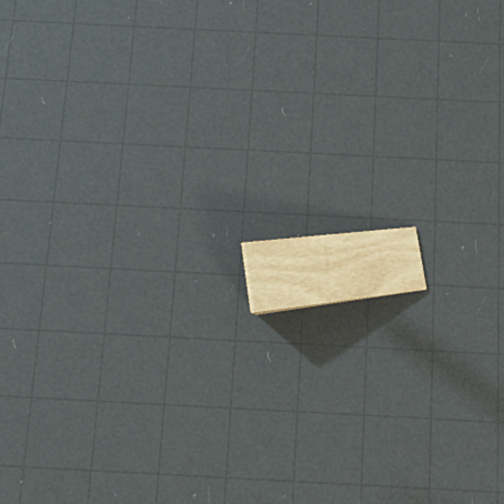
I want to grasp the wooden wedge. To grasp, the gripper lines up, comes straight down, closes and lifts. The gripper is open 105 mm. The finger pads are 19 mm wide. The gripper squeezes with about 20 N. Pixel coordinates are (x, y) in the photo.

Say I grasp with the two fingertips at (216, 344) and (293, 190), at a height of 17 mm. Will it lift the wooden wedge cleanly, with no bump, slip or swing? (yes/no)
no
